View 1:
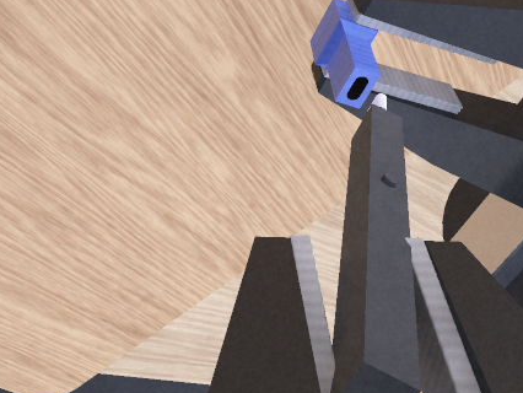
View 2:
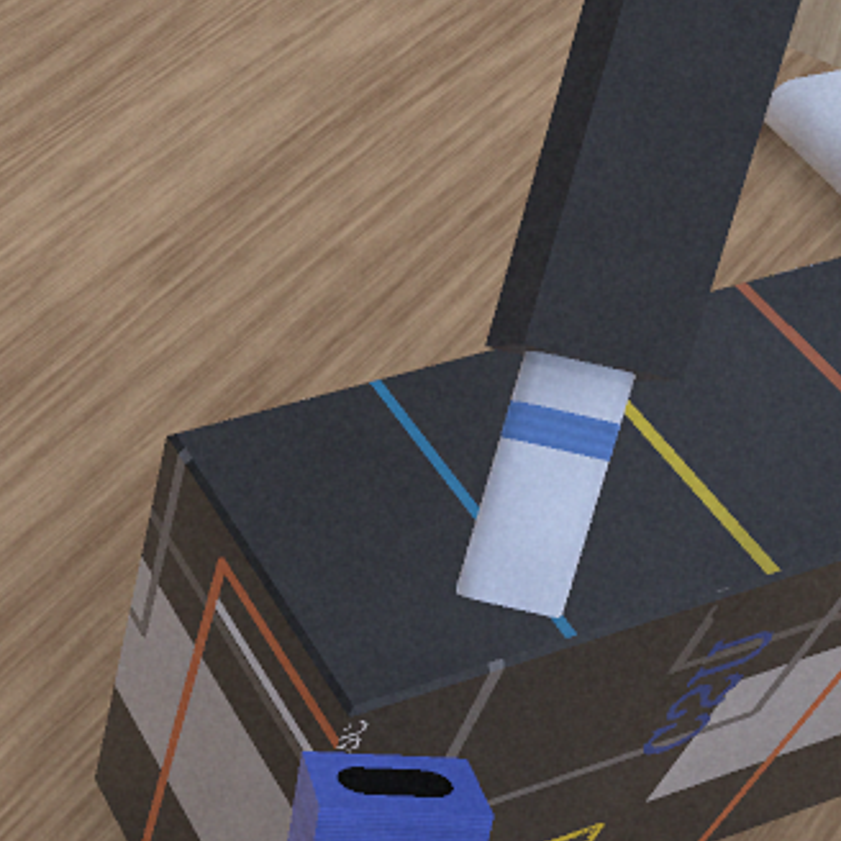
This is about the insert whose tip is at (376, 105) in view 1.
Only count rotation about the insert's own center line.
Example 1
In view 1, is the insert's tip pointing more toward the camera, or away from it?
away
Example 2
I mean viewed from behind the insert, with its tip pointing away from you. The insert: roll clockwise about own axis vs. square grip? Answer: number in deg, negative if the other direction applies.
21.3
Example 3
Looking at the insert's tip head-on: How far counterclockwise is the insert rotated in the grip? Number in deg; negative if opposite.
21.3
